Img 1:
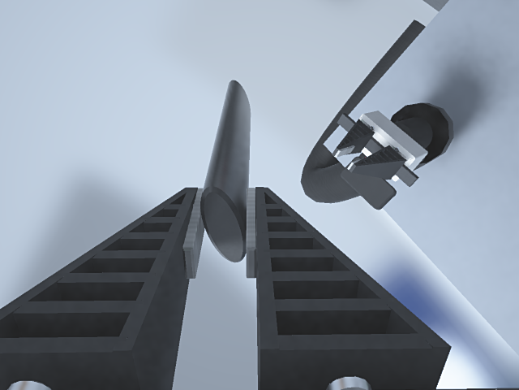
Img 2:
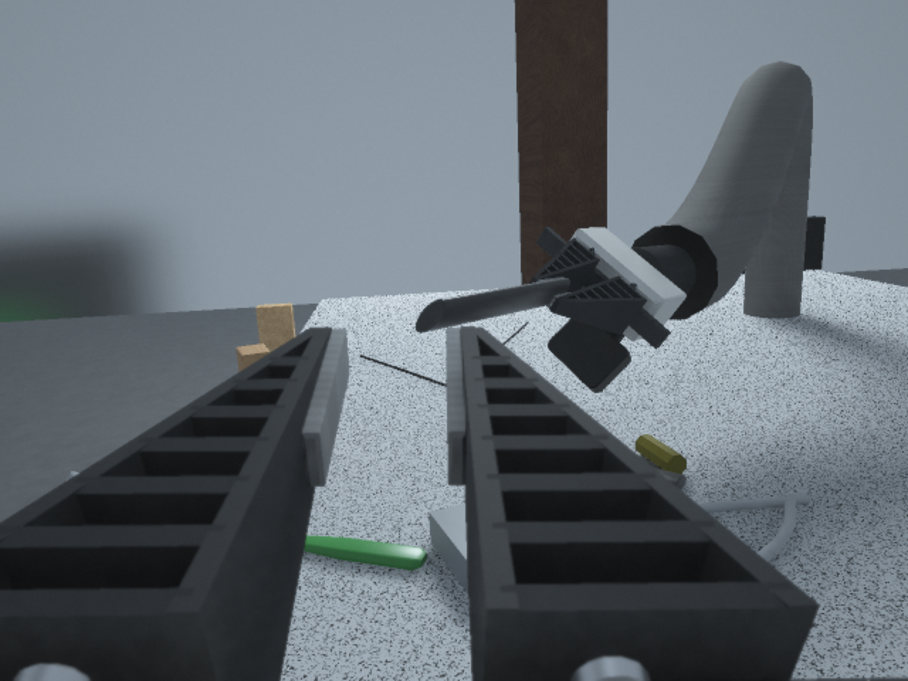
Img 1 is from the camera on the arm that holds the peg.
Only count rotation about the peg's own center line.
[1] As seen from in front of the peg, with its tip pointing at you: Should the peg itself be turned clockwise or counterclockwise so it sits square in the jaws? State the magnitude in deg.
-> counterclockwise, 15°

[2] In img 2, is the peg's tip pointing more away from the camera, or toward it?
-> toward
